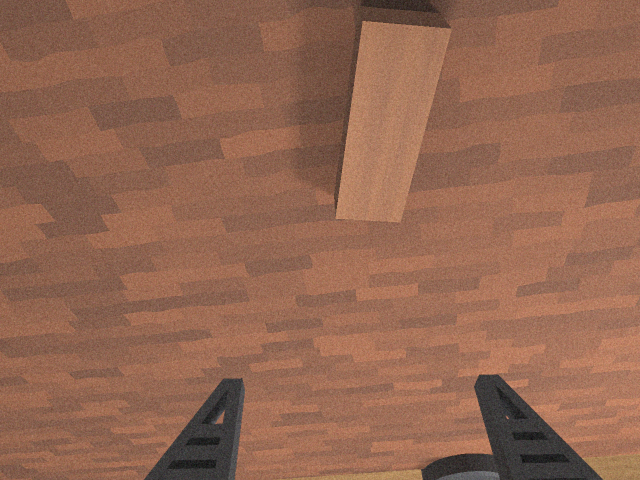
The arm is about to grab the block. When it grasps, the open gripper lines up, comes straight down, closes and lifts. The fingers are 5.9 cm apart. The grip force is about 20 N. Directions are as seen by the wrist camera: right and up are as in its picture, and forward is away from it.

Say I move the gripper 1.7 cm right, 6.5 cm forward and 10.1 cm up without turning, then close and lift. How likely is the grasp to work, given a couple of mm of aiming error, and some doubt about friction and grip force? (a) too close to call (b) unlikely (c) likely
c

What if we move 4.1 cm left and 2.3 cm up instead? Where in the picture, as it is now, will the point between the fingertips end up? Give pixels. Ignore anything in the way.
(199, 290)

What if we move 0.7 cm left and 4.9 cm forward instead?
(327, 339)

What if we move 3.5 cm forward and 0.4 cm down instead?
(350, 360)

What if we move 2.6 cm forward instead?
(351, 355)

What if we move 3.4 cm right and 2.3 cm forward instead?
(466, 358)

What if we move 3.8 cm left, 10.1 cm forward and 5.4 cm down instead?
(262, 427)

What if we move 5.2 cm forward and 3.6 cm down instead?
(347, 434)
